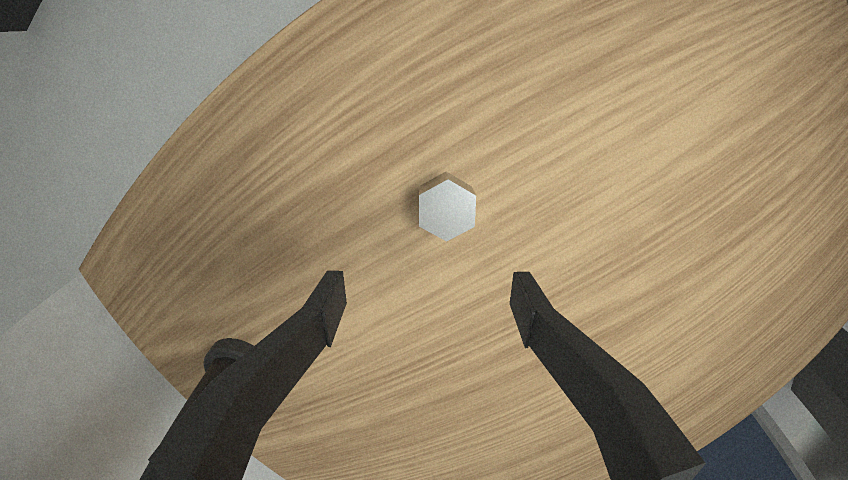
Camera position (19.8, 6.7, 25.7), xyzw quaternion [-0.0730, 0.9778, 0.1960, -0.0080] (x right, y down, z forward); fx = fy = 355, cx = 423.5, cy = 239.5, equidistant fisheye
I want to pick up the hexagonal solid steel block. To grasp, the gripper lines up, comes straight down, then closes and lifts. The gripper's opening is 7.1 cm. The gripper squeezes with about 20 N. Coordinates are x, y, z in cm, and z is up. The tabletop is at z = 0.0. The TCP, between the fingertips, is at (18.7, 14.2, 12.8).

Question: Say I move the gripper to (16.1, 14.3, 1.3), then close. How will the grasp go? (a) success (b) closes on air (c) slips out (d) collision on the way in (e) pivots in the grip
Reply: a

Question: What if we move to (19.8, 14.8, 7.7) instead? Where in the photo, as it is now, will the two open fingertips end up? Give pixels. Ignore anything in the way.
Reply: (344, 245) and (470, 246)

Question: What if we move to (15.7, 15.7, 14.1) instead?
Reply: (408, 341) and (570, 337)

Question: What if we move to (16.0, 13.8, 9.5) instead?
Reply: (411, 255) and (548, 255)

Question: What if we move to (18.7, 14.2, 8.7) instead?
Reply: (361, 248) and (495, 249)
